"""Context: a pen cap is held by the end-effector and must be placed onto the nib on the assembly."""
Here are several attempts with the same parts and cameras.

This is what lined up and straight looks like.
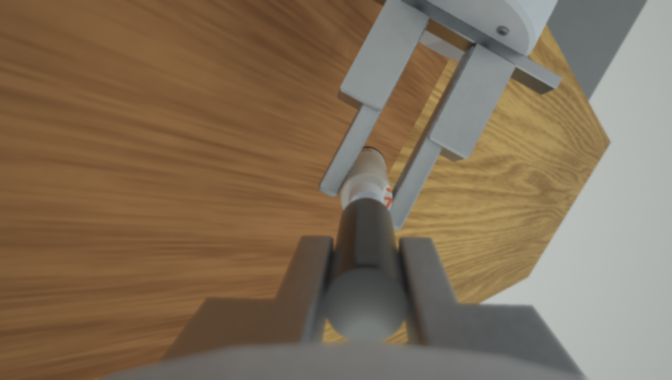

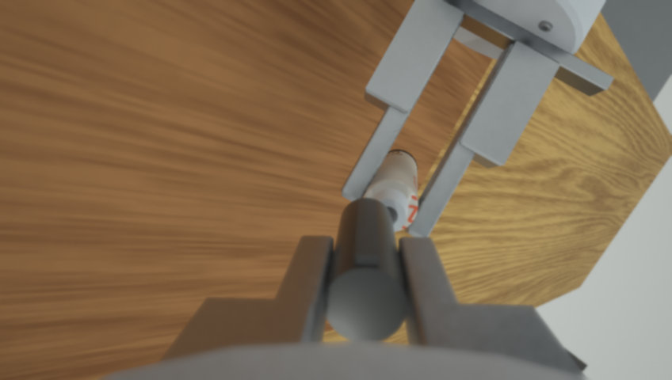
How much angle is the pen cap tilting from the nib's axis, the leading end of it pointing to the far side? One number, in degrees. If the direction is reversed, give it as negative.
+1.5
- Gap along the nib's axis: 1 mm

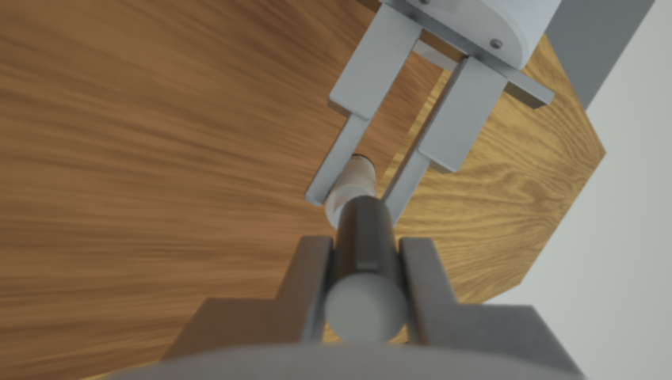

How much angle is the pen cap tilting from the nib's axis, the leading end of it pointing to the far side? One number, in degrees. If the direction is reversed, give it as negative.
-2.0

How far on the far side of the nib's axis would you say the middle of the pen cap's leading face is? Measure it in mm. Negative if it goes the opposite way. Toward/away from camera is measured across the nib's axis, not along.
-5
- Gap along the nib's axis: 5 mm

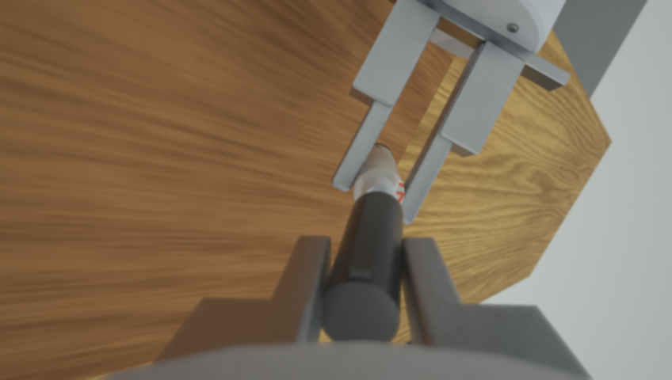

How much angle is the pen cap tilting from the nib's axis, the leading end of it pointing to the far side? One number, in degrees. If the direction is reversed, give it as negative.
-5.0

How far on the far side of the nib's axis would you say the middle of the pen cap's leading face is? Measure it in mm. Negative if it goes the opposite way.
-1
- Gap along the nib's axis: 14 mm
